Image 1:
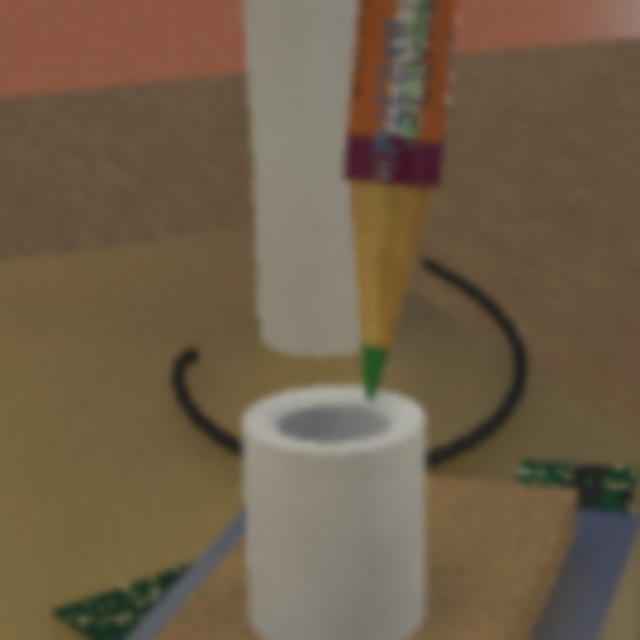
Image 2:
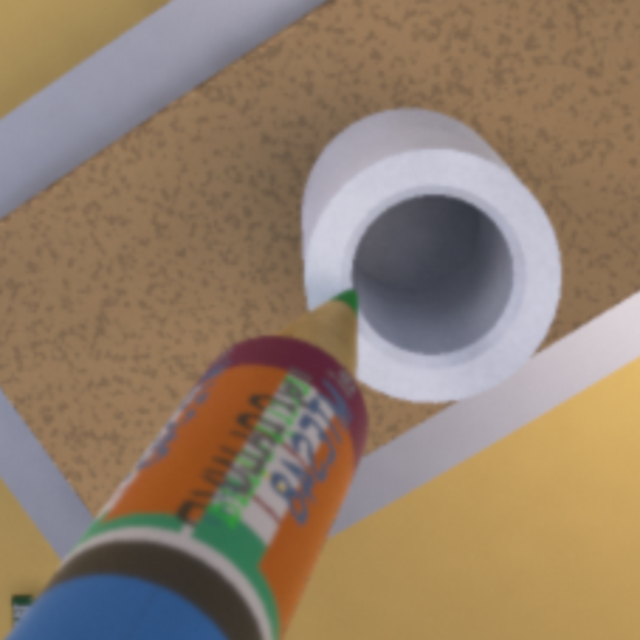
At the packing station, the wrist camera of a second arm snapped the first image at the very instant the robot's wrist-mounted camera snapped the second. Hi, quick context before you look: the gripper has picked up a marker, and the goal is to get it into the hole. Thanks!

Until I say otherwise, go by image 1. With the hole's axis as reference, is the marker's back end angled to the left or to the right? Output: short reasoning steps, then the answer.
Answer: Leading end at (370,398)
50 mm back along its center line: (396,133)
If it were straight, that would be at (365,138)
The difference has a component of 31.6 px to the right
At about 5.46 px/mm, that's 31.6 / 5.46 = 5.8 mm
Its back end leans asin(5.8 / 50) = 7° that way, so its leading end points to the left
Answer: right
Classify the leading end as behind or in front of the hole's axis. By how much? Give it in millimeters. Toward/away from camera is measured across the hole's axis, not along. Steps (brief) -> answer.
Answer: Image 1: leading end at (370,398), hole at (333,417)
Image 2: leading end at (350,295), hole at (434,278)
Let g be the gap along the axis, d the offset away from image 1's camera, and s the offset to the right in image 1
s ≈ 6.9 mm
In image 1 it looks 3.5 mm out along the axis: 0.93 g + 0.36 d = 3.5
In image 2 it looks -10.9 mm across the axis (right is positive): -0.89 d - 0.46 s = -10.9
Solving: g = 0.4 mm, d = 8.7 mm
Answer: 8.7 mm behind
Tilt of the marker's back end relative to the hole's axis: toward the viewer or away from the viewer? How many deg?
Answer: 11° away
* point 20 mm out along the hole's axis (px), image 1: (331,314)
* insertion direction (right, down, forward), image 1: [0.05, 0.96, 0.28]
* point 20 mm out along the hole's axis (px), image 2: (450,320)
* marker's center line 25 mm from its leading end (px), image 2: (311,365)
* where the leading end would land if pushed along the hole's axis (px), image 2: (350,294)
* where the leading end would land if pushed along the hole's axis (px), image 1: (370,400)
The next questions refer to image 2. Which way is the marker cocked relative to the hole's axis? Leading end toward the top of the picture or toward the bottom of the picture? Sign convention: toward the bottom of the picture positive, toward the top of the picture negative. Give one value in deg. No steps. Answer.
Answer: -5
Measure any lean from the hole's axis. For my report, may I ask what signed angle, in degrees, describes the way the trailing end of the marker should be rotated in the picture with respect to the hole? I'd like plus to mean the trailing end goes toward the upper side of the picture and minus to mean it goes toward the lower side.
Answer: +5°
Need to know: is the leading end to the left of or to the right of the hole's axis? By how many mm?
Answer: 10.7 mm left
